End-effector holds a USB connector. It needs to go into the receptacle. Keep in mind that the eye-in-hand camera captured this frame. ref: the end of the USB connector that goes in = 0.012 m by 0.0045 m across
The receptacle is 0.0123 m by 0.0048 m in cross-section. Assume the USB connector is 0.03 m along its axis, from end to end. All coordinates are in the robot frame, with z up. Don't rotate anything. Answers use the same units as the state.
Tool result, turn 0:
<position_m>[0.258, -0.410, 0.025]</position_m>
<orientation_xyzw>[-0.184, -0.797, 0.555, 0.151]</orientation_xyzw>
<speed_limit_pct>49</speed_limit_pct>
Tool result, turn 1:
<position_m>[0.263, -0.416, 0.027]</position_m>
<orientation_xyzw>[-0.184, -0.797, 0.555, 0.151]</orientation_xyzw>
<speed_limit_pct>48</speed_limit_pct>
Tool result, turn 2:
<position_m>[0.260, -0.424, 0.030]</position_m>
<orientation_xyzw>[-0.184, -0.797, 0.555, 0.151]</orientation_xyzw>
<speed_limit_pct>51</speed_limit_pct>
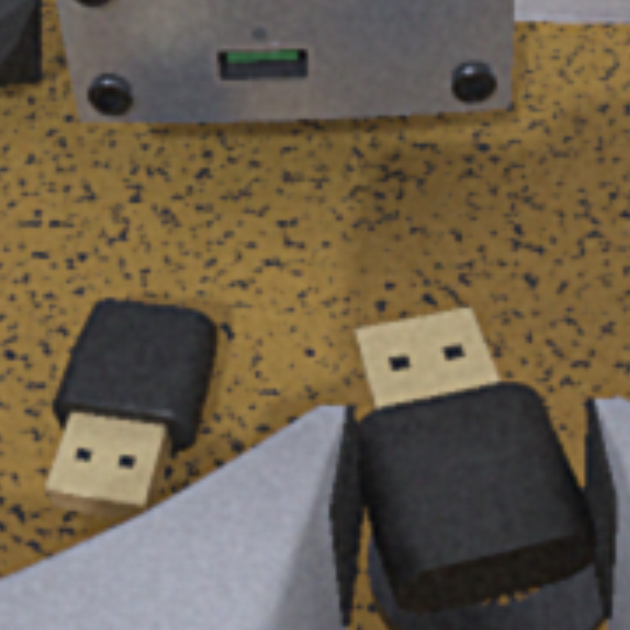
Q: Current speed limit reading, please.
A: 51%
